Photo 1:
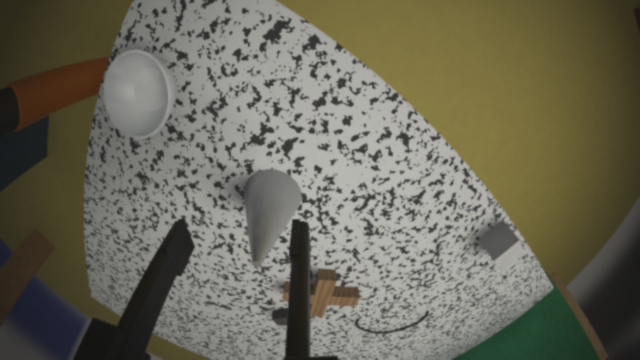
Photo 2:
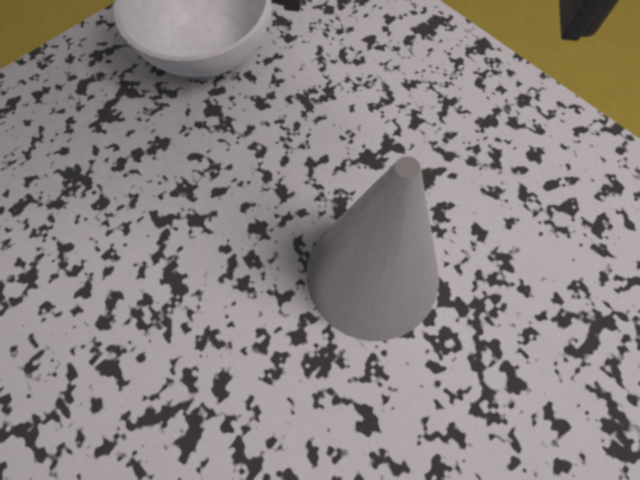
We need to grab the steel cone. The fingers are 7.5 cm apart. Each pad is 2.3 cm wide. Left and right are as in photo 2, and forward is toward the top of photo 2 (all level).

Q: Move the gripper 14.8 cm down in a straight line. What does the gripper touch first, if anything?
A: The table
